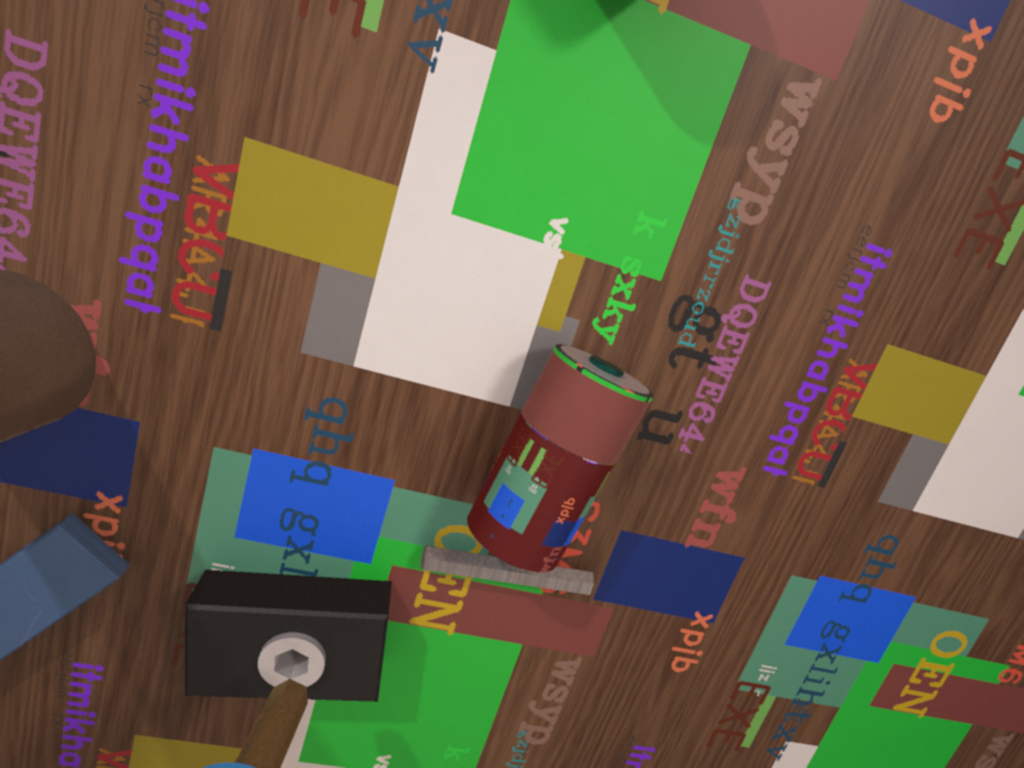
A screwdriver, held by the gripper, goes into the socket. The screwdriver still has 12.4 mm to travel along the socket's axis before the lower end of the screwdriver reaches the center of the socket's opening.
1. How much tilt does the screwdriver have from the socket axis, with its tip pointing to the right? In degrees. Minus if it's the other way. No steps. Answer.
7.3
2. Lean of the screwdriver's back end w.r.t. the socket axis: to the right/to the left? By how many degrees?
Left, 7.3°
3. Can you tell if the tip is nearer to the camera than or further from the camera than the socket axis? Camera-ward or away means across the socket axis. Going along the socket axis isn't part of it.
Nearer
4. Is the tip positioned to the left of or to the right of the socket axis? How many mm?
Right, 2.0 mm
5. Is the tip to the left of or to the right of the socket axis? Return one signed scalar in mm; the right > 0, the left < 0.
2.0
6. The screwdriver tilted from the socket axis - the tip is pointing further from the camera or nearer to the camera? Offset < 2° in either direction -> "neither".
Further
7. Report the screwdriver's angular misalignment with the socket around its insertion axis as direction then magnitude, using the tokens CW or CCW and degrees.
CCW 8.7
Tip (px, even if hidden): (291, 693)
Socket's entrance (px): (291, 664)
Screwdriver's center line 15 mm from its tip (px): (269, 741)
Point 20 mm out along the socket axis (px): (272, 730)
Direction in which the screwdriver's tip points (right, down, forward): [-0.03, -0.19, 0.98]
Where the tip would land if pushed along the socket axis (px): (302, 655)
